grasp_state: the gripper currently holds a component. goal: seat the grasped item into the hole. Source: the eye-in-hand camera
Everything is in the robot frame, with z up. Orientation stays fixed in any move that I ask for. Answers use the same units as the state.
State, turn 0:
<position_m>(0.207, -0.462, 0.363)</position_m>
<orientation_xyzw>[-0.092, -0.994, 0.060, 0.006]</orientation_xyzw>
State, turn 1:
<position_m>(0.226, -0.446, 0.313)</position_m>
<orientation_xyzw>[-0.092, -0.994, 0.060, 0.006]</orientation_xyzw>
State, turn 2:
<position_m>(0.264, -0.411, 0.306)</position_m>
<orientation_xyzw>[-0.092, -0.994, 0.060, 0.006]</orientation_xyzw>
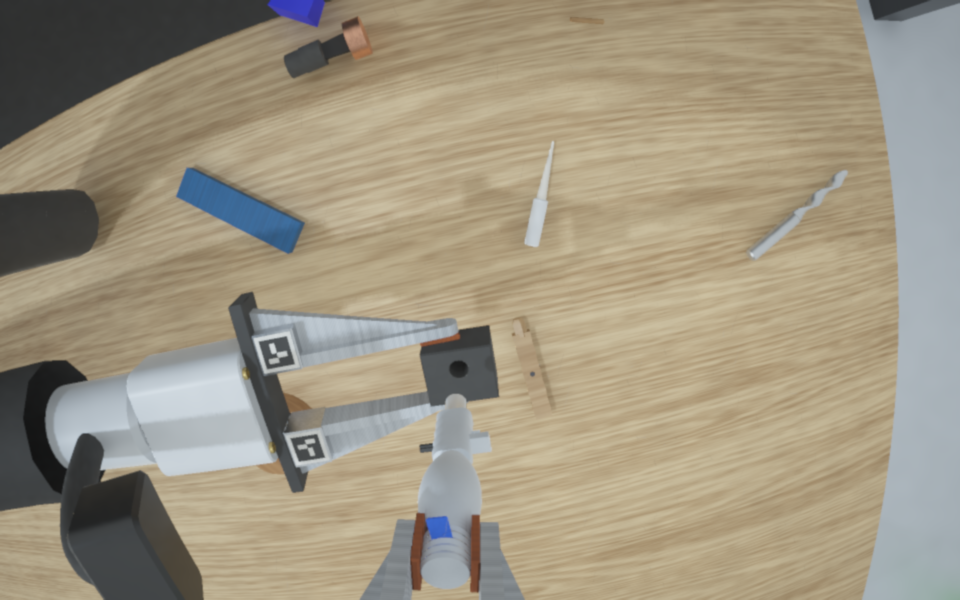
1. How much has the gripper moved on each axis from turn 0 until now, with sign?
(0.057, 0.051, -0.057)
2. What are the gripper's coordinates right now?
(0.264, -0.411, 0.306)
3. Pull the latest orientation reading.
[-0.092, -0.994, 0.060, 0.006]
